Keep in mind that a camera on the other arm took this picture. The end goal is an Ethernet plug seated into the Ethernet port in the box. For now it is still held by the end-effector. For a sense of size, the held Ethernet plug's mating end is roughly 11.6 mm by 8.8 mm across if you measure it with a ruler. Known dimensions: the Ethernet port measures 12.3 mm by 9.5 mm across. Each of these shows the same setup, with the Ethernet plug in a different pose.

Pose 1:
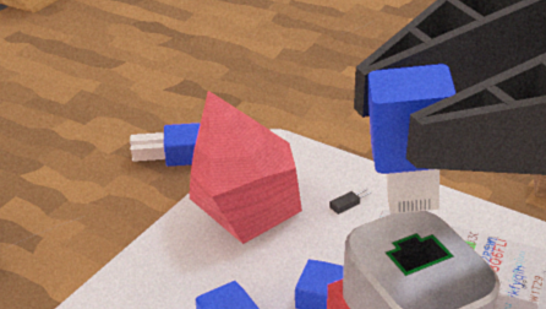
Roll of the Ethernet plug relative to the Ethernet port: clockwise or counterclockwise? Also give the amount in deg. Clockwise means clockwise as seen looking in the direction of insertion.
Clockwise, 27°

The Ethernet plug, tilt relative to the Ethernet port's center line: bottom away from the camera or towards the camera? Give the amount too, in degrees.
Away, 5°
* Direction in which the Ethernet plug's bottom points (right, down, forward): [0.09, 0.72, 0.68]
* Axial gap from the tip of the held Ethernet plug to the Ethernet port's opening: 11 mm

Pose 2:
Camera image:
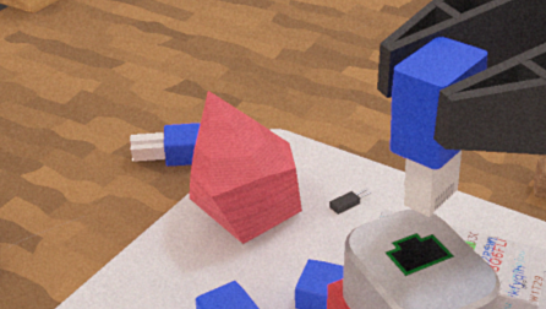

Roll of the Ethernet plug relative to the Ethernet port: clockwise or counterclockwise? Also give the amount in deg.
Counterclockwise, 22°

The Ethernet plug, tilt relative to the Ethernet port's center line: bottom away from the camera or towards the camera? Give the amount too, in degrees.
0°
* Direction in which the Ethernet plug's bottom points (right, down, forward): [0.02, 0.78, 0.63]
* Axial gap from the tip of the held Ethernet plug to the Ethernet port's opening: 20 mm

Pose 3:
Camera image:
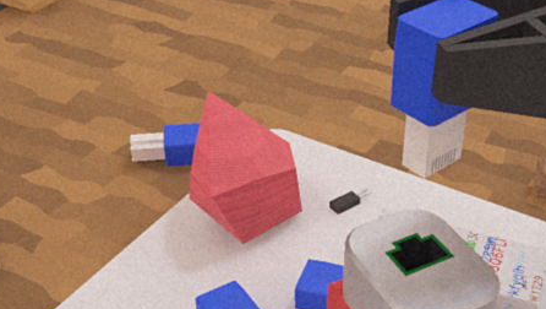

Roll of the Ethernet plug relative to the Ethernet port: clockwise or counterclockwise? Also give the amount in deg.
Counterclockwise, 12°

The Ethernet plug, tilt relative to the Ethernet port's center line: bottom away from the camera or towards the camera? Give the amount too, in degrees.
Towards, 1°
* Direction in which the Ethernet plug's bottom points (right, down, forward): [-0.01, 0.78, 0.62]
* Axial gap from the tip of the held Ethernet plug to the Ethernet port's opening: 28 mm

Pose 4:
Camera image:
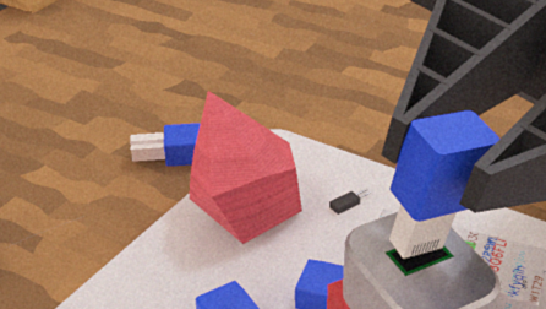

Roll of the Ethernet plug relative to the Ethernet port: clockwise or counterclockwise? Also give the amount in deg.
Clockwise, 1°

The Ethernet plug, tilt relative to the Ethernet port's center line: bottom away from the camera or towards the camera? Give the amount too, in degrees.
Away, 1°
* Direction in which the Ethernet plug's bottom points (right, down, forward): [-0.18, 0.73, 0.66]
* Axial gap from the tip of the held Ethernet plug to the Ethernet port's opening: 2 mm

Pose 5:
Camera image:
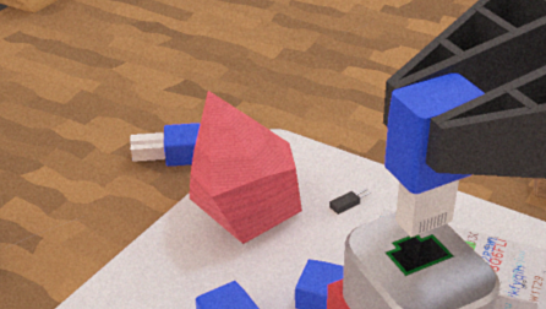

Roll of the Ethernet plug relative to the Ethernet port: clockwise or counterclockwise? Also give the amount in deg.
0°

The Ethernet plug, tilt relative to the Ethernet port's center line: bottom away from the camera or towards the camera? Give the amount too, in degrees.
0°
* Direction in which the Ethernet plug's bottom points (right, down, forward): [-0.02, 0.77, 0.64]
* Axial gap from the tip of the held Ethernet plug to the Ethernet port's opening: 11 mm
